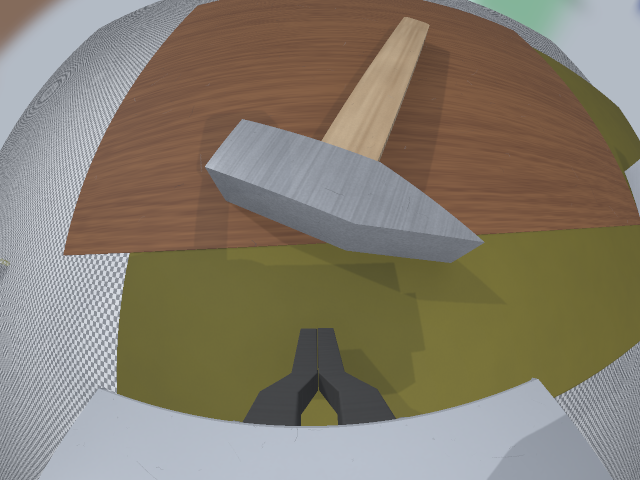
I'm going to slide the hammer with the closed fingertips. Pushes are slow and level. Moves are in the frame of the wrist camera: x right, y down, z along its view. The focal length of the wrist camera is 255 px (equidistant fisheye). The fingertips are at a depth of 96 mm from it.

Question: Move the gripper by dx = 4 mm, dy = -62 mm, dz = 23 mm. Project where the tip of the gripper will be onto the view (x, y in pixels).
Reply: [326, 190]

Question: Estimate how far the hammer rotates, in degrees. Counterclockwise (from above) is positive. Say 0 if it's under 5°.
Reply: 0

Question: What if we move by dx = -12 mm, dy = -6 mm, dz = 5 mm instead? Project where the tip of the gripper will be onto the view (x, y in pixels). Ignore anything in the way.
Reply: [287, 318]

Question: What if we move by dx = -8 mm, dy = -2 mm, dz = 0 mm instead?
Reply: [296, 333]

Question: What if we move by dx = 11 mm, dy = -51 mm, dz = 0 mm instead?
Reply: [344, 207]

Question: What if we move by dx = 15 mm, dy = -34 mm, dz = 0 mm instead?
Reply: [357, 251]
